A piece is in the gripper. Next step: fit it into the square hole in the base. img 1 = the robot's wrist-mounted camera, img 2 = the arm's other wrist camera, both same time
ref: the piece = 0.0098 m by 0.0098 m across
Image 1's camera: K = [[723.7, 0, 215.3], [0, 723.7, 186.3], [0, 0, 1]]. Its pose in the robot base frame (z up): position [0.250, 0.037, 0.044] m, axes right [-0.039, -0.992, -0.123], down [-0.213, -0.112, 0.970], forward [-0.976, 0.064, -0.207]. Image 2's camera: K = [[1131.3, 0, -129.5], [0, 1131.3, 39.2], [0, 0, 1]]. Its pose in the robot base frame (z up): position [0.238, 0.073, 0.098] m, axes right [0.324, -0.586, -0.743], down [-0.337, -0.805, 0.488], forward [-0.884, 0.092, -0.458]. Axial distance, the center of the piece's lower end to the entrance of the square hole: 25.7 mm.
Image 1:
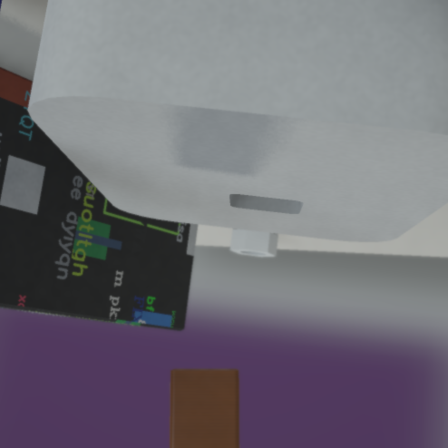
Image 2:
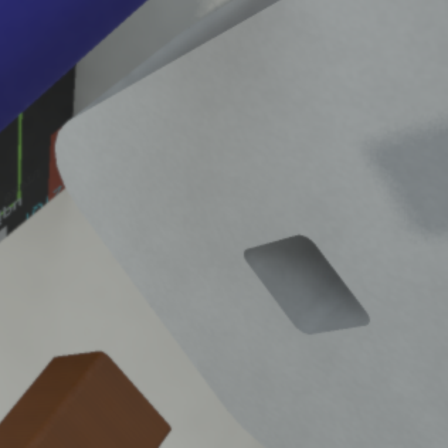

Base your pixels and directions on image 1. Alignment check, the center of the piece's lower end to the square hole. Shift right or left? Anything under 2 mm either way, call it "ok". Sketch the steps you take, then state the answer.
Tip at (205, 369), square hole at (265, 204)
Gap along the axis ≈ 25.7 mm
Pushed straight in, it lands at (226, 199)
Its miss has a component of 39.6 px left
Scale that way ≈ 6.47 px/mm
Offset = 39.6 / 6.47 = 6.1 mm
Answer: right
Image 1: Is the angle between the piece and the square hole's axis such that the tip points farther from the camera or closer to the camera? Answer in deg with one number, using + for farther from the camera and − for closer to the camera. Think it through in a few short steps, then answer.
If it were straight, the piece would be seen about 92° from end-on
It's seen about 91° from end-on
Its rear end leans 92 - 91 = 1° closer to the camera, so its tip points farther from the camera
Answer: 1
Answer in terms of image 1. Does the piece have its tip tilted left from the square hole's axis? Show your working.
Tip at (205, 369)
10 mm back along its center line: (204, 441)
If it were straight, that would be at (196, 440)
The difference has a component of 8.5 px right
At about 6.92 px/mm, that's 8.5 / 6.92 = 1.2 mm
Its rear end leans asin(1.2 / 10) = 7° that way, so its tip points left
Answer: yes
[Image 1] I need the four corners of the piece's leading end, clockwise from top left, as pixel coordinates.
(170, 370), (173, 368), (237, 368), (239, 370)
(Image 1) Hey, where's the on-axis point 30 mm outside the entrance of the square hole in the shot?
(243, 404)
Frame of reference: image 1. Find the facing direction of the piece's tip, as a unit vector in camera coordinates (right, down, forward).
[0.00, -0.98, 0.22]
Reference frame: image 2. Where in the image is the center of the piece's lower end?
(110, 392)
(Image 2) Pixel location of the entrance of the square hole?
(304, 286)
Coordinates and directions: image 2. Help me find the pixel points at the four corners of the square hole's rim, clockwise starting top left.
(238, 251), (306, 232), (375, 324), (301, 335)
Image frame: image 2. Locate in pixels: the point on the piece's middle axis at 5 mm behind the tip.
(79, 432)
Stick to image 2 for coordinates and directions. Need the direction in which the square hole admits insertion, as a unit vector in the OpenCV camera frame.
[0.74, -0.49, 0.46]
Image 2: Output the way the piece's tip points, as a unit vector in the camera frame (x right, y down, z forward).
[0.66, -0.58, 0.47]
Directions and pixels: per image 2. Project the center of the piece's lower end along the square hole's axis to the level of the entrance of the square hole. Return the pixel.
(268, 237)
